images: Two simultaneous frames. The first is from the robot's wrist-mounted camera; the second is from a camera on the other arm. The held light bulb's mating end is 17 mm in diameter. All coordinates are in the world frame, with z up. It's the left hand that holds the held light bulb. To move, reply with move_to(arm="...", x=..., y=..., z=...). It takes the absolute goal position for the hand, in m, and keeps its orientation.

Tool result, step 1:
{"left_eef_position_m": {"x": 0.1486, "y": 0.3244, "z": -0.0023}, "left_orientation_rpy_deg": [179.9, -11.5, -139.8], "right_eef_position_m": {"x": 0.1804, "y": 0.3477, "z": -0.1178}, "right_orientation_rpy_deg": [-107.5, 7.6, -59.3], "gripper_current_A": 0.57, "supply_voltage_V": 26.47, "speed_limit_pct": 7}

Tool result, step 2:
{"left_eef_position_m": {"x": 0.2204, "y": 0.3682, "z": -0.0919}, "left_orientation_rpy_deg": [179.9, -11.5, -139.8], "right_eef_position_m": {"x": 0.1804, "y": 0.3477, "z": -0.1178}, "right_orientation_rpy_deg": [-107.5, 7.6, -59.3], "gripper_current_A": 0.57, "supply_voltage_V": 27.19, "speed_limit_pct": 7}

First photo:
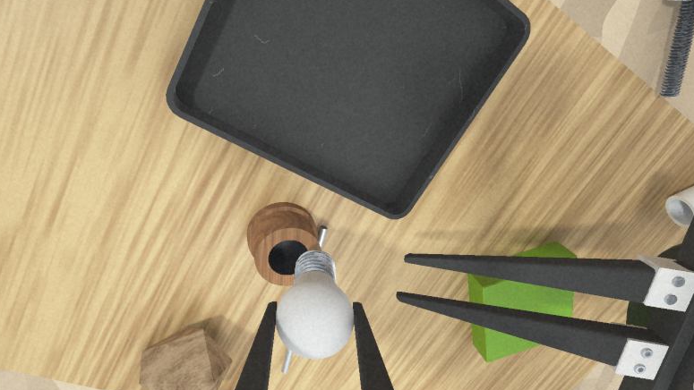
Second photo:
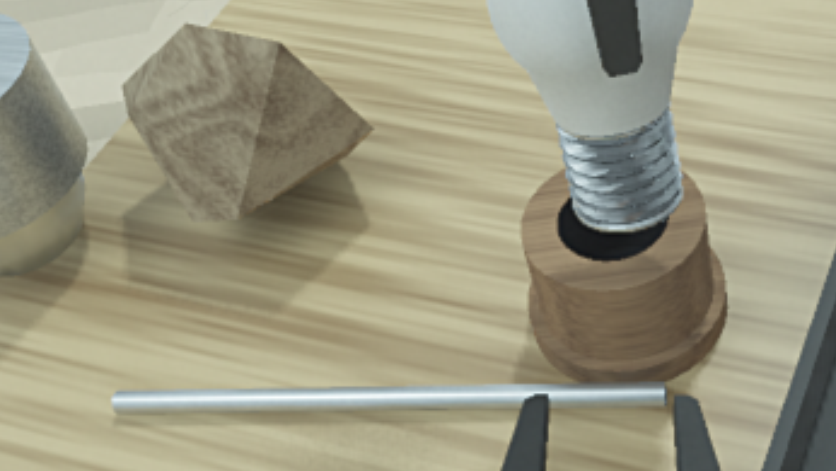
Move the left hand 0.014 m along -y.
move_to(arm="left", x=0.2204, y=0.3542, z=-0.0919)
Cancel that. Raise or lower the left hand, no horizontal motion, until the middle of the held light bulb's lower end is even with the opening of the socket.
move_to(arm="left", x=0.2204, y=0.3682, z=-0.1047)
